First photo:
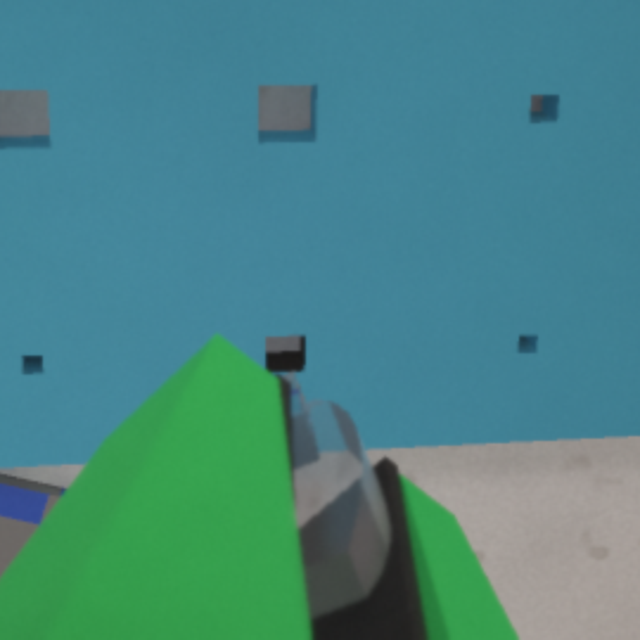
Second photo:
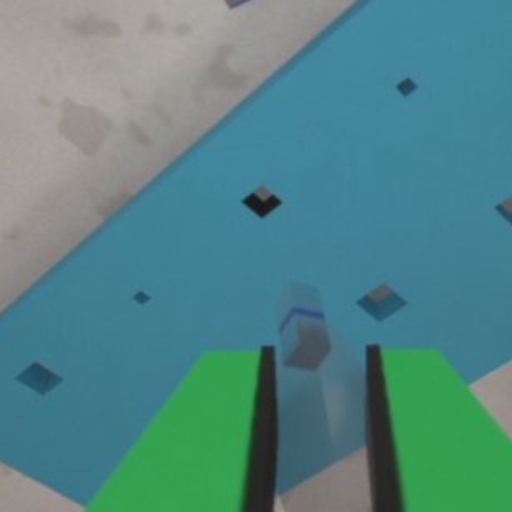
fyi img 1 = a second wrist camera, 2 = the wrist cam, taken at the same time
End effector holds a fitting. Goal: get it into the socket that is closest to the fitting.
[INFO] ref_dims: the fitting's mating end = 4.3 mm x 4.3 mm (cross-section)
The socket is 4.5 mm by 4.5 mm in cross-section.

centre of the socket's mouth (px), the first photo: (285, 354)
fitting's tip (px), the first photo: (281, 398)
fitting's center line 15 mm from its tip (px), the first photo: (291, 476)
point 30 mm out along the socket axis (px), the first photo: (324, 541)
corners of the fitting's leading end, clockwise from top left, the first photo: (251, 386), (294, 369), (310, 411), (268, 427)
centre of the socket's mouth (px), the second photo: (262, 202)
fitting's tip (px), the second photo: (296, 294)
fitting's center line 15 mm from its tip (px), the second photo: (314, 397)
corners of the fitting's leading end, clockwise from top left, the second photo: (288, 279), (317, 286), (303, 308), (274, 301)
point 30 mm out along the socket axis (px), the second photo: (247, 359)
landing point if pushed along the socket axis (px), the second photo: (297, 213)
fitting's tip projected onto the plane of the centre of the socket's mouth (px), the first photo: (265, 312)

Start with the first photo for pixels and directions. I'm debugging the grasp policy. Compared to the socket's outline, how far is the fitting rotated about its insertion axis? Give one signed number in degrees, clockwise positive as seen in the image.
-20°

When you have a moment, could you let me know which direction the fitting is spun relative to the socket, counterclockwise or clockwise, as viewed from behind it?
Counterclockwise

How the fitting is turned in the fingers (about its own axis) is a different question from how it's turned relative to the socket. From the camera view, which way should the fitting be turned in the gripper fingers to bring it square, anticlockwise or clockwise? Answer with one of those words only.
anticlockwise

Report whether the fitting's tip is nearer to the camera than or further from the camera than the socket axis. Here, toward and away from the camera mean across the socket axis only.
nearer

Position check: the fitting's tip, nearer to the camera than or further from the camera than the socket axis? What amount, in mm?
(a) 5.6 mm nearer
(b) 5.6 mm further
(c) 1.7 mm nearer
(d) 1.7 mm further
a

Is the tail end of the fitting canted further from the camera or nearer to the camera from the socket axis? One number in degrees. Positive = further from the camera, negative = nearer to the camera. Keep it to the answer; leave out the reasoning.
-10

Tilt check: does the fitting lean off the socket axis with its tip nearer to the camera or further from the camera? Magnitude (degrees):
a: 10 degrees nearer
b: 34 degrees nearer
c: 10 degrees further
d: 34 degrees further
c

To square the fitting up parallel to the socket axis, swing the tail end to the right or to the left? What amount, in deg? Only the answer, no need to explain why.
1 degree right
